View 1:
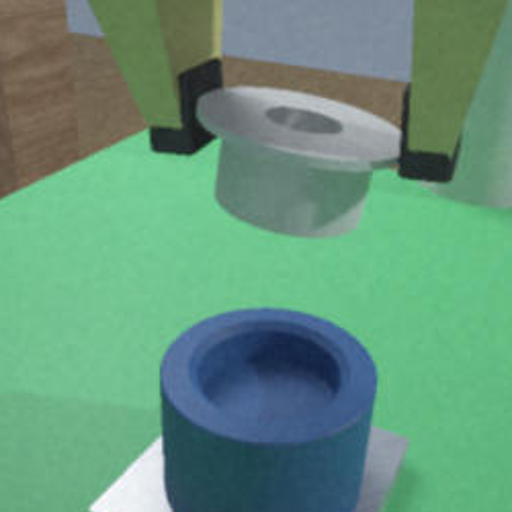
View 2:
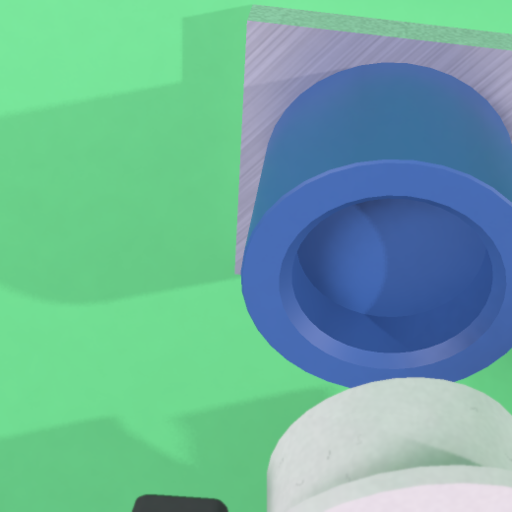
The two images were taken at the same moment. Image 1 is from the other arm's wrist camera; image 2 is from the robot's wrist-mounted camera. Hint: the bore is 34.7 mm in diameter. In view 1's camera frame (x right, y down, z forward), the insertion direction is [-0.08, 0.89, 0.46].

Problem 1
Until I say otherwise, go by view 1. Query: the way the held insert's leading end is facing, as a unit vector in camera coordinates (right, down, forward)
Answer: [-0.20, 0.87, 0.45]

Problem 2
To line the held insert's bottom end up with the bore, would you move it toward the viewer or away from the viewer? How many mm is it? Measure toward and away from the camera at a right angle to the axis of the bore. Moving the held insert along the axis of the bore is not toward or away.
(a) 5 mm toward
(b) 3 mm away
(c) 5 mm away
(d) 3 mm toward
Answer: a

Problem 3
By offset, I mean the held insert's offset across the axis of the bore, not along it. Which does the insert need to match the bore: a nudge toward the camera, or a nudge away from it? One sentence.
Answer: It needs a nudge toward the camera.

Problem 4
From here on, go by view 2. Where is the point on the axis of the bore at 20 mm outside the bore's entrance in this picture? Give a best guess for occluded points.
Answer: (394, 379)

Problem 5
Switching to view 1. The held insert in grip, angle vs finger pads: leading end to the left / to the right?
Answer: left

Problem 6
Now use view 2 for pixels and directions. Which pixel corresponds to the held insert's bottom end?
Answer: (397, 473)

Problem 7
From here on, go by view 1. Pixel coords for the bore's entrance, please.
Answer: (270, 365)

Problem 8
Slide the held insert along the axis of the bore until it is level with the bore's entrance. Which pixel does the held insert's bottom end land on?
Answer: (277, 352)

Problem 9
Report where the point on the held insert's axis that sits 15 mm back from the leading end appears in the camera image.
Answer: (301, 137)

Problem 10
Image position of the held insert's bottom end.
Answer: (288, 202)

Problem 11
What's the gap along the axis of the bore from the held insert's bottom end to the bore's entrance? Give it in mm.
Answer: 40 mm

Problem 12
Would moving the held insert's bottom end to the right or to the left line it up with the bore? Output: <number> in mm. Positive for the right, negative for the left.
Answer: -2

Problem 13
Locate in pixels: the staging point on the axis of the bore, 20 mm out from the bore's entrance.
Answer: (274, 294)

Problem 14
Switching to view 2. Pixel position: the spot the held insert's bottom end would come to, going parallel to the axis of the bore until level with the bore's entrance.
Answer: (392, 263)

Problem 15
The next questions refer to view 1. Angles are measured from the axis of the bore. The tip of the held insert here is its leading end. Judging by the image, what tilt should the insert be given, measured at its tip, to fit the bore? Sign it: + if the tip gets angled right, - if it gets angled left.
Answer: 7.0°

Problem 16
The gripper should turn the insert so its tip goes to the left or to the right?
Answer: So the tip goes to the right.

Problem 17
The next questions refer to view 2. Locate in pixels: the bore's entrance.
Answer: (392, 288)
